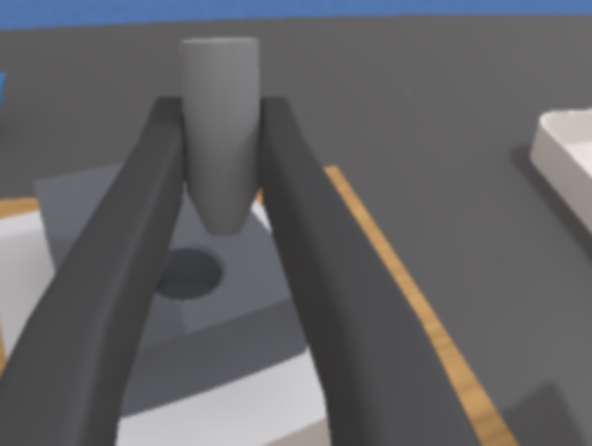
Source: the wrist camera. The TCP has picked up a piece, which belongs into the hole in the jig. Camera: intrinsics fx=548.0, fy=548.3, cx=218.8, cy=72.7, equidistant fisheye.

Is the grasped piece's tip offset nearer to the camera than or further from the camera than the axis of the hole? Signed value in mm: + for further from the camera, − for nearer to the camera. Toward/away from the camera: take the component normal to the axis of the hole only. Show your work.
Tip at [224, 229], hole at [183, 270]
Gap along the axis ≈ 12.4 mm
Pushed straight in, it lands at [223, 262]
Its miss has a component of 6.6 px further from the camera
Scale that way ≈ 2.48 px/mm
Offset = 6.6 / 2.48 = 2.7 mm
Answer: 2.7

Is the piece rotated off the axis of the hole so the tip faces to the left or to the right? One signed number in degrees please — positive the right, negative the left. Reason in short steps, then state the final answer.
Tip at [224, 229]
30 mm back along its center line: [221, 119]
If it were straight, that would be at [224, 132]
The difference has a component of 1.6 px to the left
At about 4.09 px/mm, that's 1.6 / 4.09 = 0.4 mm
Its back end leans asin(0.4 / 30) = 1° that way, so its tip points to the right
Answer: 1

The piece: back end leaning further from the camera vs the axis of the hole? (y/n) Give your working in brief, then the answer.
If it were straight, the piece would be seen about 50° from end-on
It's seen about 67° from end-on
Its back end leans 67 - 50 = 17° further from the camera, so its tip points nearer to the camera
Answer: yes

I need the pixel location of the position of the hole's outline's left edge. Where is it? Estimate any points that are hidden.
[145, 270]

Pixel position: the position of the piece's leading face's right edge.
[241, 228]

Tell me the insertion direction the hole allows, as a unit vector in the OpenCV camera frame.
[0.00, 0.91, 0.41]

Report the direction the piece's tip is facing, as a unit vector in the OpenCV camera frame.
[0.02, 0.99, 0.11]
